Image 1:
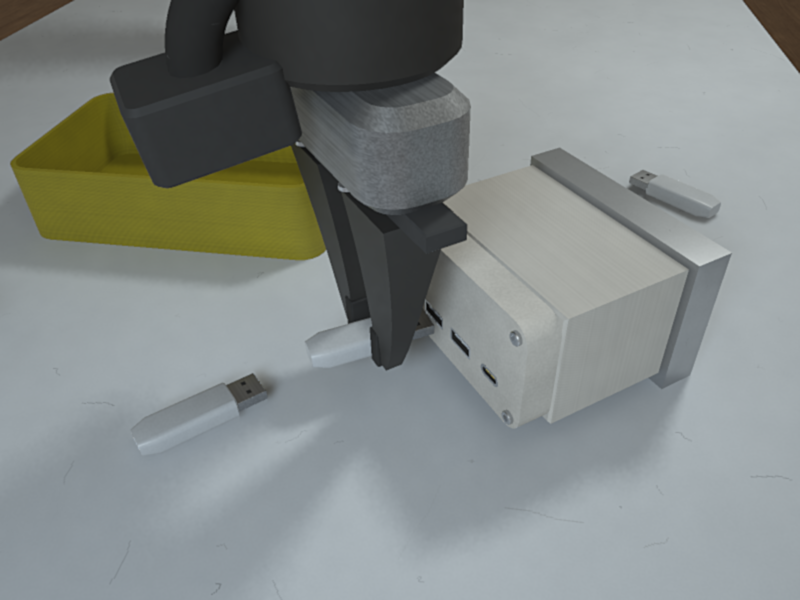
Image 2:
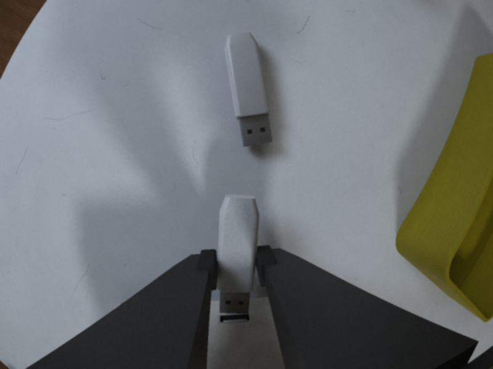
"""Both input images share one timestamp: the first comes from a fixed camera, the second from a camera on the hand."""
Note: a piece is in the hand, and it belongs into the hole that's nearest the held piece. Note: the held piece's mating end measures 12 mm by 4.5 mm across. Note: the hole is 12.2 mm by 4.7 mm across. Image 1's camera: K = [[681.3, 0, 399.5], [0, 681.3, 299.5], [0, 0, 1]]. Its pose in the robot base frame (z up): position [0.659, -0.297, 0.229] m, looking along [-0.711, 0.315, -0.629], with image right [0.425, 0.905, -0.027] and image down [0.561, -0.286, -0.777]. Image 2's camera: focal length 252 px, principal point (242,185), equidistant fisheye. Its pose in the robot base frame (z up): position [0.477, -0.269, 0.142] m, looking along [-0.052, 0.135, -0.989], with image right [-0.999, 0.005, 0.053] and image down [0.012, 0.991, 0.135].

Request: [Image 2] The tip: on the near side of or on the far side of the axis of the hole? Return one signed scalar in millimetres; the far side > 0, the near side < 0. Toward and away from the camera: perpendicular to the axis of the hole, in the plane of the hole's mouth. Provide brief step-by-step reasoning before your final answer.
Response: Image 2: tip at (233,310), hole at (234,318)
Image 1: tip at (428,320), hole at (433,314)
Let g be the gap along the axis, d the offset away from image 2's camera, and s the offset to the right in image 2
s ≈ -0.1 mm
In image 2 it looks 3.3 mm out along the axis: 0.79 g + 0.61 d = 3.3
In image 1 it looks 1.5 mm across the axis (down is positive): 0.73 d - 0.68 s = 1.5
Solving: g = 2.7 mm, d = 2.0 mm
So: +2.0
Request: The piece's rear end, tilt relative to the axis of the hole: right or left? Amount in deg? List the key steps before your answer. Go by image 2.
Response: Tip at (233,310)
30 mm back along its center line: (237,246)
If it were straight, that would be at (227,246)
The difference has a component of 9.5 px right
At about 2.67 px/mm, that's 9.5 / 2.67 = 3.6 mm
Its rear end leans asin(3.6 / 30) = 7° that way, so its tip points left
So: right, 7°
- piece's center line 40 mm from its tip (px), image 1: (331,347)
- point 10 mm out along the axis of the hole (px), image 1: (411,322)
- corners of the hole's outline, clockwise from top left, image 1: (426,301), (442,318), (441,327), (426,310)
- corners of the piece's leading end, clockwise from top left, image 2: (219,307), (247,307), (248,314), (219,313)
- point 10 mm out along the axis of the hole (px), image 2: (232,299)
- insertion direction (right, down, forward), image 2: [0.06, 0.99, 0.14]
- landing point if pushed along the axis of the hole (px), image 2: (234,315)
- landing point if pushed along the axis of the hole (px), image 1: (434,318)
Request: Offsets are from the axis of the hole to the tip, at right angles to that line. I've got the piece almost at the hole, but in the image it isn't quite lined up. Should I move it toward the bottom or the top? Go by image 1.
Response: top
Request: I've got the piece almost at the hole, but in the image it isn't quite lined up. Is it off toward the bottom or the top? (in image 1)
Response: bottom
